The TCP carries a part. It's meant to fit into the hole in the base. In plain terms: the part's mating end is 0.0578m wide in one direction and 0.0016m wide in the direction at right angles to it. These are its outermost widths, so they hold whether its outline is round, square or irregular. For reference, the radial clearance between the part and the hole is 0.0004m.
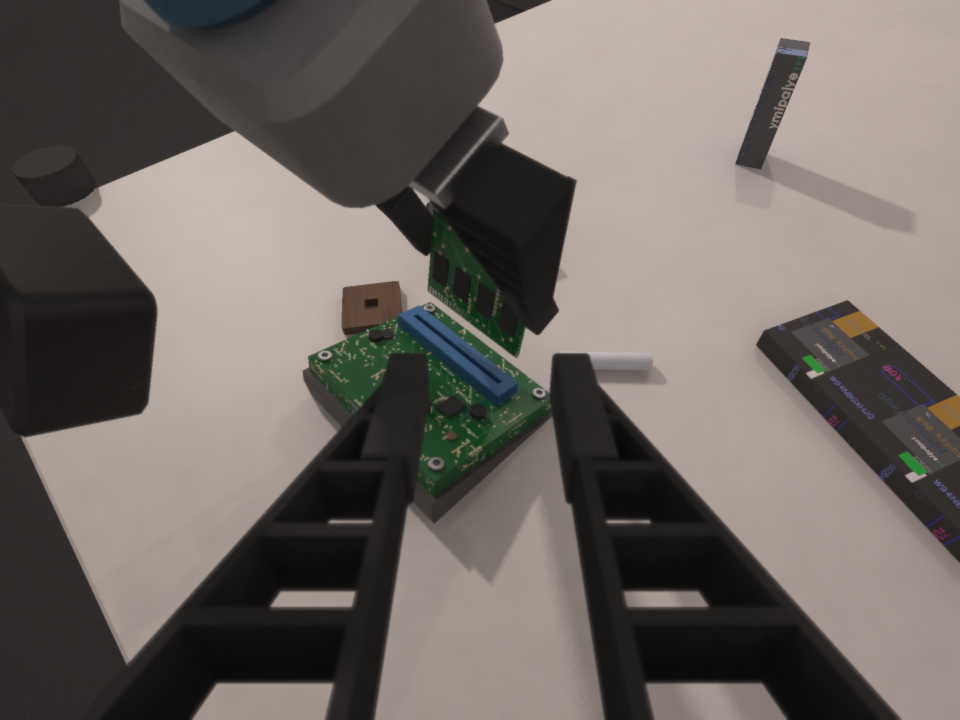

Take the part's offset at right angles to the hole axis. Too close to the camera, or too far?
Too close.
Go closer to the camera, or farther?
Farther.
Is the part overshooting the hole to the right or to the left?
right
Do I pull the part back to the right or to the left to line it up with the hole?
left
